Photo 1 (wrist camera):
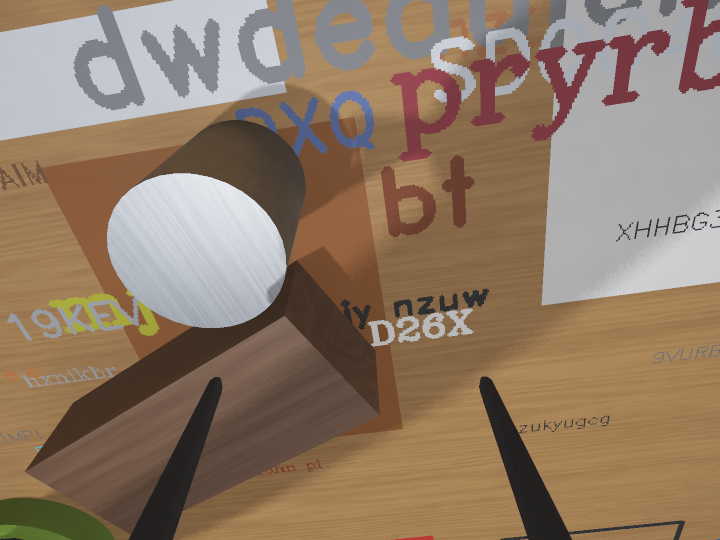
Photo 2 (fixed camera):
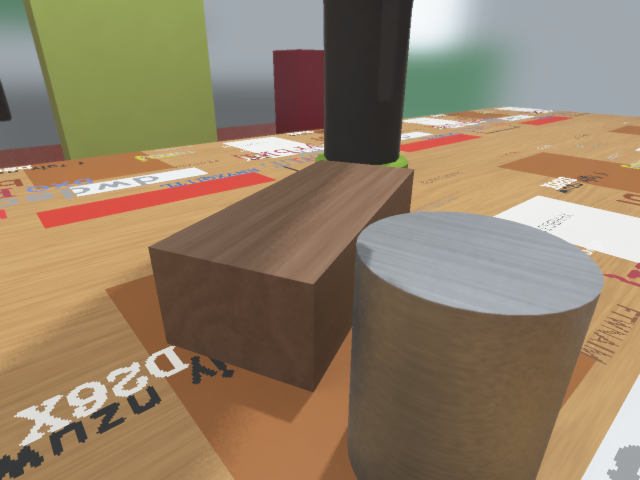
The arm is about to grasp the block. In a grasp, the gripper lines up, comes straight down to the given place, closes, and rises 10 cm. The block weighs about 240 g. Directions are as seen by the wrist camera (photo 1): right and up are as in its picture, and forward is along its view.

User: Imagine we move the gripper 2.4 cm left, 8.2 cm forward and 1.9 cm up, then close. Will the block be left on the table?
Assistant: Yes.
